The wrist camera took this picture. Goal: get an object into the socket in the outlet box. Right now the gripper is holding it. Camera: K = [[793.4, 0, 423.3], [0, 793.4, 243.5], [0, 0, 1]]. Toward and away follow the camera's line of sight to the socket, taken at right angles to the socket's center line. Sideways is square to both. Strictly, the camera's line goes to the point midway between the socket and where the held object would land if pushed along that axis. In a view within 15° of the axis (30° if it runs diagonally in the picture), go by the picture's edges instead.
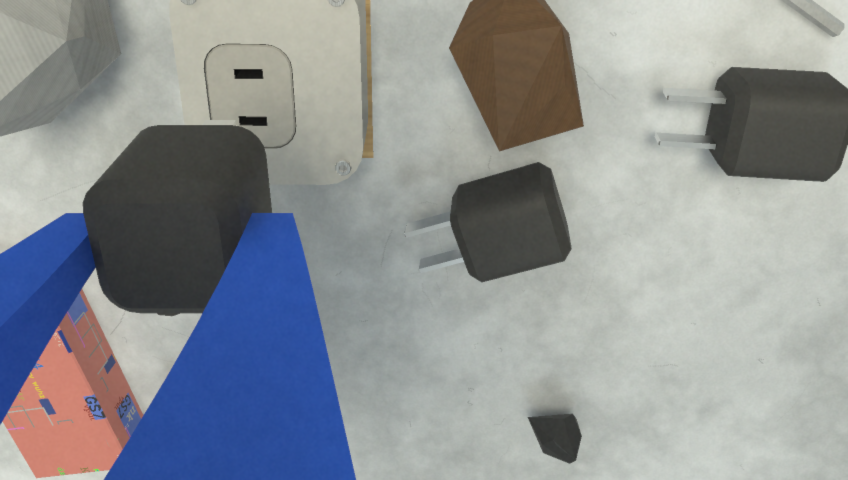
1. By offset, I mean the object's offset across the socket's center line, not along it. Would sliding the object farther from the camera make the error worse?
No
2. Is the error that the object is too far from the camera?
No
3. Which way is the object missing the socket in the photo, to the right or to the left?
It's missing it to the right.
